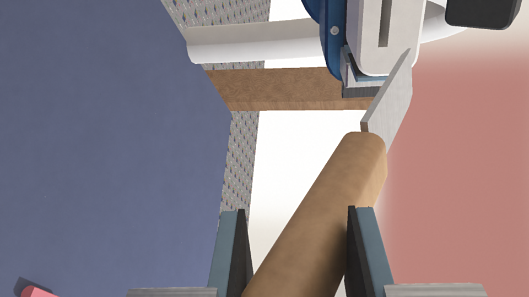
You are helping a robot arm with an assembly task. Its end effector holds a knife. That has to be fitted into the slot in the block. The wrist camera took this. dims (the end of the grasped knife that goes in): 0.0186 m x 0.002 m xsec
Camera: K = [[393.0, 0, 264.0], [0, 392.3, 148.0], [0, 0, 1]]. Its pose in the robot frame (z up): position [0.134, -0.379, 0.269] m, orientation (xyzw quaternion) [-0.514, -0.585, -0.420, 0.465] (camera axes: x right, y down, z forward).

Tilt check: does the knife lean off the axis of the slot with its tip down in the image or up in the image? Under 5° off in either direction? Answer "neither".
neither
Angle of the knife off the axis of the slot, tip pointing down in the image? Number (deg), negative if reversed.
-4
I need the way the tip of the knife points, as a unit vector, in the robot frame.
[-0.63, 0.71, 0.31]
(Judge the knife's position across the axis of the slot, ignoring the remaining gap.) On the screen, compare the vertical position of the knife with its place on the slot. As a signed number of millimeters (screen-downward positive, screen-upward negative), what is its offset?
+9.0 mm
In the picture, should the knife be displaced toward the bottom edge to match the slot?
No
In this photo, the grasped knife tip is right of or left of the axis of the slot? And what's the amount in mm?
4.2 mm right
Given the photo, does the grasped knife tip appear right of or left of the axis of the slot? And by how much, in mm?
4.2 mm right
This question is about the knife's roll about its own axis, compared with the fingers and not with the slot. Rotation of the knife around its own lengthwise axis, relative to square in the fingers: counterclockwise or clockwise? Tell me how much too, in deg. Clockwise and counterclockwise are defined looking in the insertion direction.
9° counterclockwise
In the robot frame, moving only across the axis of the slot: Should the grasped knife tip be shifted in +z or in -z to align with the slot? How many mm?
3.2 mm -z
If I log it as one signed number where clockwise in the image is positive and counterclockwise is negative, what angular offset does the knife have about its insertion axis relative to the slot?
-9°
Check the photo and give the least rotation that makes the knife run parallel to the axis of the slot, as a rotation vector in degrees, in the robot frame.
[-20, -17, -1]
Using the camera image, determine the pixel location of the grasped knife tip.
[410, 71]
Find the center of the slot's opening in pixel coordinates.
[385, 22]
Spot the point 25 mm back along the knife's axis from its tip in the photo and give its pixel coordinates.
[392, 104]
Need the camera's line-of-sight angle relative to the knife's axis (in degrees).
26
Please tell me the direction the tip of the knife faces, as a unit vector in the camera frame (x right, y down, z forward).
[0.47, -0.54, 0.70]
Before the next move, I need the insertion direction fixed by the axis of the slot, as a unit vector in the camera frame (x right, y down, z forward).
[0.04, -0.56, 0.83]
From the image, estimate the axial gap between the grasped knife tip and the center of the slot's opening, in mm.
28.5
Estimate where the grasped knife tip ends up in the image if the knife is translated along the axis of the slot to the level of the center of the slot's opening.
[391, 44]
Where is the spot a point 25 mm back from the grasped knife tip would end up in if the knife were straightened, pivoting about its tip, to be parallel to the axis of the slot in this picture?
[432, 104]
